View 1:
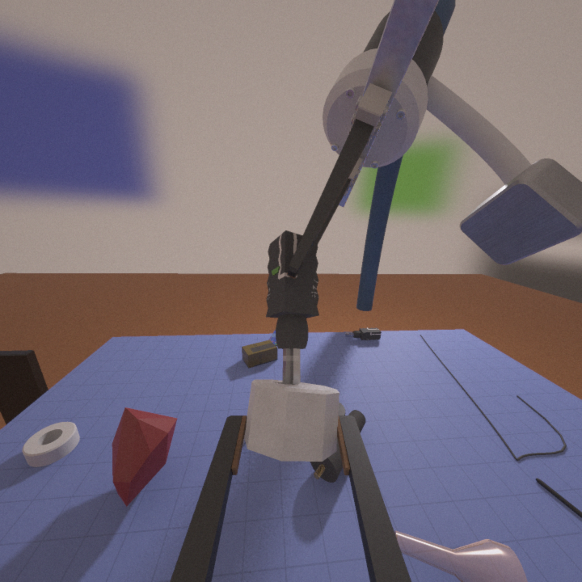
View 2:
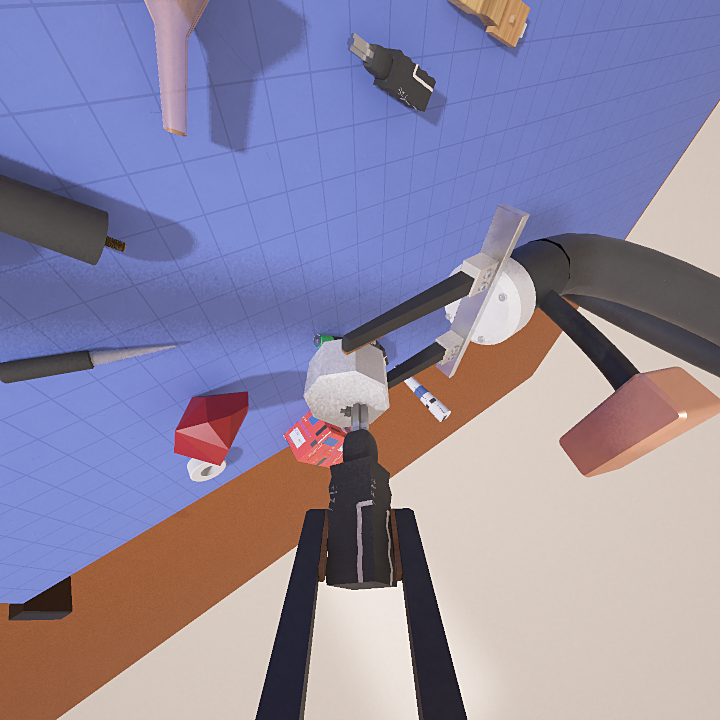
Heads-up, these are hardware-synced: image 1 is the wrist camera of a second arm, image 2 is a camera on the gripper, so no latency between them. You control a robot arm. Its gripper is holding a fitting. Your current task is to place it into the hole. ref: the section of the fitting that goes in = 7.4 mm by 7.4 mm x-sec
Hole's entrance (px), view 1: (281, 383)
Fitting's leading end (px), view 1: (291, 383)
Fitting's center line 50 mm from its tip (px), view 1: (292, 275)
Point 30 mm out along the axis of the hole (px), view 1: (288, 318)
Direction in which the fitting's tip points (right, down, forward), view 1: [-0.01, 0.97, -0.24]
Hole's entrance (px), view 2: (348, 411)
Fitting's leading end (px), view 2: (359, 407)
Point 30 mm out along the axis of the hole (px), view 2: (346, 470)
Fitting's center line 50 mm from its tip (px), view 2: (361, 525)
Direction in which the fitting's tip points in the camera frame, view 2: [-0.02, -0.75, 0.66]
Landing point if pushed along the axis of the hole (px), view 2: (359, 406)
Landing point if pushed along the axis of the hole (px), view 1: (291, 385)
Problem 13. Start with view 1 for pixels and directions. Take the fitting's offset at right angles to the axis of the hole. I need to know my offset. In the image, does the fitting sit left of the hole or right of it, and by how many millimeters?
Right of it, 4.2 mm
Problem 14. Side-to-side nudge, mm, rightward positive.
-4.2 mm
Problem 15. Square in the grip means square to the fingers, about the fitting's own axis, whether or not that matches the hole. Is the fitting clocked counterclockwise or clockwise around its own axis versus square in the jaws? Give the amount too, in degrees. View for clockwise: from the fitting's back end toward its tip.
Counterclockwise, 27 degrees
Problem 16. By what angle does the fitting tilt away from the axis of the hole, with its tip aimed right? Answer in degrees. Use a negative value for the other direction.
6
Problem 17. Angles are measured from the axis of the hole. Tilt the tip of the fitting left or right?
Left
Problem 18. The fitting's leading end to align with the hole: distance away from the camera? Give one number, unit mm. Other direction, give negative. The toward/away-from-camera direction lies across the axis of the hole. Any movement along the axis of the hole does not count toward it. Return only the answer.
4.9
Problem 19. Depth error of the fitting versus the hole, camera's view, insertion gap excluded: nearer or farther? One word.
nearer
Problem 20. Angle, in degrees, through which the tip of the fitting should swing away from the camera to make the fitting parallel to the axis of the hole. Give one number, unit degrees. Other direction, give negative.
-1
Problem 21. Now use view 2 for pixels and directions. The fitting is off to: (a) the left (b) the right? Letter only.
b
